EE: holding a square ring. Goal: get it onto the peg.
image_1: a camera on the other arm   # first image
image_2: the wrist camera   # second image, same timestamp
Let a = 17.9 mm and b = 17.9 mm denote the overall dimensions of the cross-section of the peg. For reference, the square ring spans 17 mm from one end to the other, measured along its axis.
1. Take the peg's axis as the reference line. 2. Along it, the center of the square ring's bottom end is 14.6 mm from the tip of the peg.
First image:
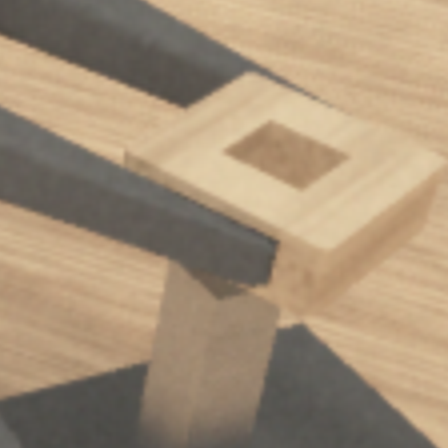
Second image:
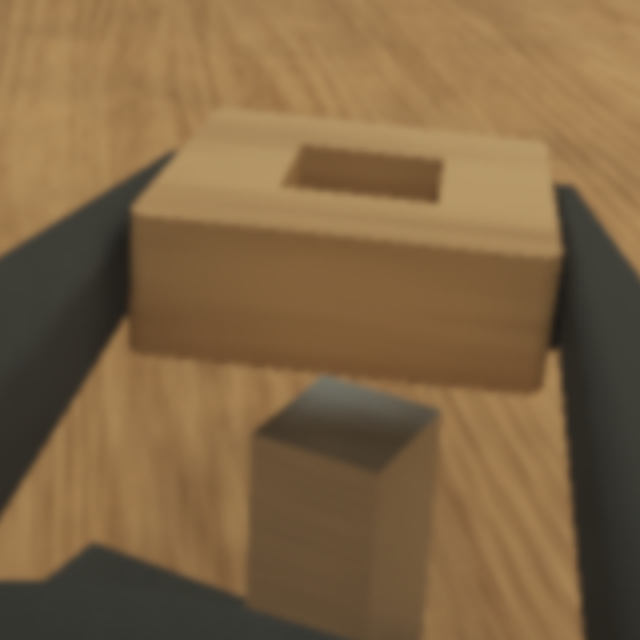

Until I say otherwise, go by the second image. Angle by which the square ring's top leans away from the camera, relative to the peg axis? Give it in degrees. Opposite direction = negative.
2
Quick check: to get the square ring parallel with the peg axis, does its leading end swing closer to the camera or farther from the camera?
farther
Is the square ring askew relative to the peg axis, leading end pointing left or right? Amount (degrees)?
1° left
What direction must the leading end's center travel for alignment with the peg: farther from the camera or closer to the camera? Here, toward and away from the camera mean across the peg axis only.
closer
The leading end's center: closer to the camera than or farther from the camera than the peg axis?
farther
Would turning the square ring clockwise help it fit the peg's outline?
Yes.
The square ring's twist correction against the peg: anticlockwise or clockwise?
The twist correction is clockwise.
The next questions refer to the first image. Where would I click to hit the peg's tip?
[228, 269]
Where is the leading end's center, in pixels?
[268, 222]
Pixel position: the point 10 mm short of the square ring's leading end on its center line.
[279, 181]
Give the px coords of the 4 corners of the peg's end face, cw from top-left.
[170, 254], [238, 239], [288, 283], [217, 300]
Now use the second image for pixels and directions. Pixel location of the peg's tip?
[349, 420]
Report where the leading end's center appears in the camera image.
[355, 295]
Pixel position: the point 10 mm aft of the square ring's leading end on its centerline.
[362, 222]
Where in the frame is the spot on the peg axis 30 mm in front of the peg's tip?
[363, 200]
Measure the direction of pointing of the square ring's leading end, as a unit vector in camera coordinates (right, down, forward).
[-0.11, 0.95, 0.28]
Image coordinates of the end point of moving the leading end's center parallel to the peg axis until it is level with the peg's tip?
[349, 396]
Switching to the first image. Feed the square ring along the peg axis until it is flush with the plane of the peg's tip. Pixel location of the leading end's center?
[255, 280]
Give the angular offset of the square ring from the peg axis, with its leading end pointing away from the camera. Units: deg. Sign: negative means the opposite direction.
2
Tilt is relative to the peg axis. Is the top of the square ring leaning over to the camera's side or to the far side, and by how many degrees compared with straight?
To the camera's side, 2 degrees.
